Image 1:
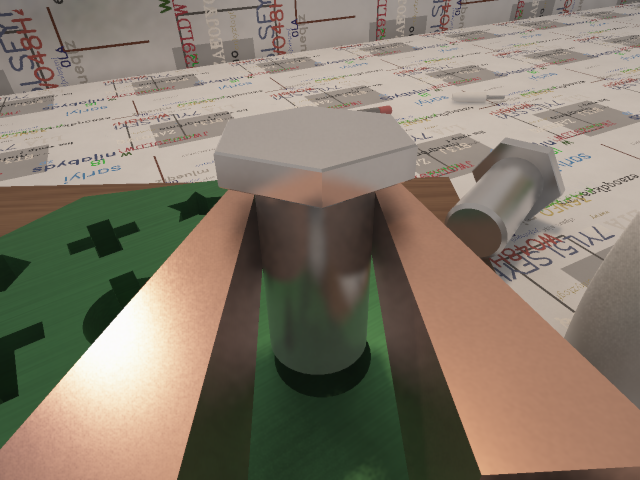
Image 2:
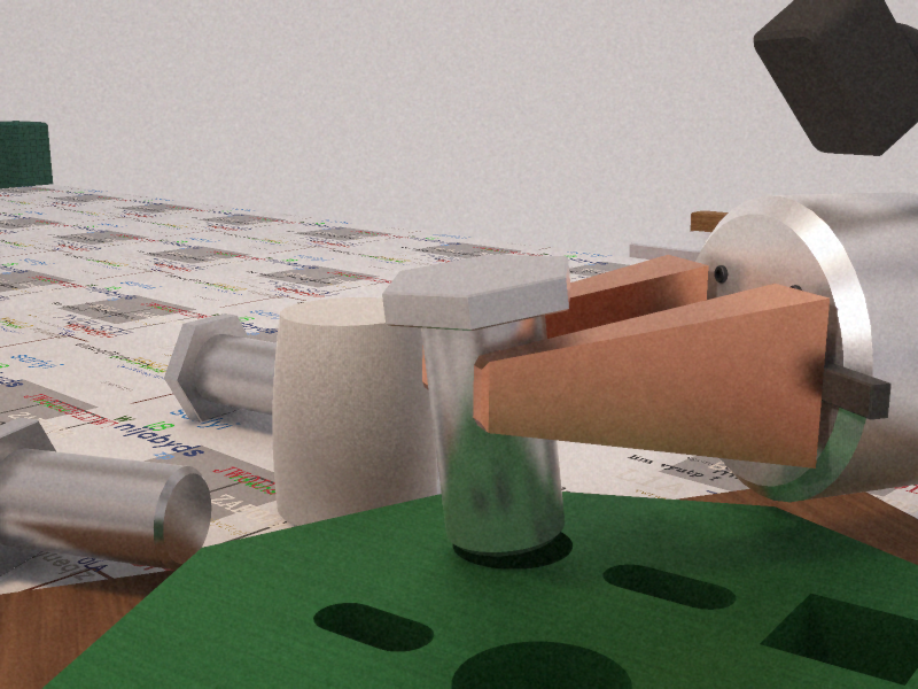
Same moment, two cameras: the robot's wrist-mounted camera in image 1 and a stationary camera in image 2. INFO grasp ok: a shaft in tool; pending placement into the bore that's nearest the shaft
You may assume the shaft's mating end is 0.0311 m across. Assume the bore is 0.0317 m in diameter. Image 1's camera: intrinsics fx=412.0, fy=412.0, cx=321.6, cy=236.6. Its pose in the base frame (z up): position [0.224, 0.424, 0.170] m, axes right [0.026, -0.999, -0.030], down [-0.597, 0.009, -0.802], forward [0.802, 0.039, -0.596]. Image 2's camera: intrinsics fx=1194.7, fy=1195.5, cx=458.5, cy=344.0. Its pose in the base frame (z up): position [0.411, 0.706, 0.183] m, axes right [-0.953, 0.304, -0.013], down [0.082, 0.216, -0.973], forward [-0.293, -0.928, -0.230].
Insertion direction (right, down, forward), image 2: [0.01, 0.97, 0.23]
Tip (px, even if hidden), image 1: (318, 340)
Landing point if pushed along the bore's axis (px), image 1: (319, 348)
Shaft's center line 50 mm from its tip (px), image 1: (315, 203)
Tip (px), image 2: (506, 533)
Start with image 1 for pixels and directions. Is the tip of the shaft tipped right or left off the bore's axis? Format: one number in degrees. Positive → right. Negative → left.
-1
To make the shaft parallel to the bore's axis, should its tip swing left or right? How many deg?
Right, 1°
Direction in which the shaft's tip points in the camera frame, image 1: [0.01, 0.86, 0.52]
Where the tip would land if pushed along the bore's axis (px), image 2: (506, 547)
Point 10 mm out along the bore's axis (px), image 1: (321, 333)
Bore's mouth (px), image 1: (322, 353)
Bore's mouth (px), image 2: (512, 544)
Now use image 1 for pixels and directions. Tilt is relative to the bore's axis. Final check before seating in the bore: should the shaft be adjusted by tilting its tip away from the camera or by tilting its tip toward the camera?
It should be adjusted by tilting its tip 6° away from the camera.
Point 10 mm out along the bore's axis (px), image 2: (512, 508)
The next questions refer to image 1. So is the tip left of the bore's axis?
Yes
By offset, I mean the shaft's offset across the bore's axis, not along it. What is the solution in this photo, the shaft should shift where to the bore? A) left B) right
B
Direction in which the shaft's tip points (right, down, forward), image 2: [0.11, 0.96, 0.24]
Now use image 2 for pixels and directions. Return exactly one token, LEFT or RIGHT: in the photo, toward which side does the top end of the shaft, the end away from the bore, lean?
LEFT
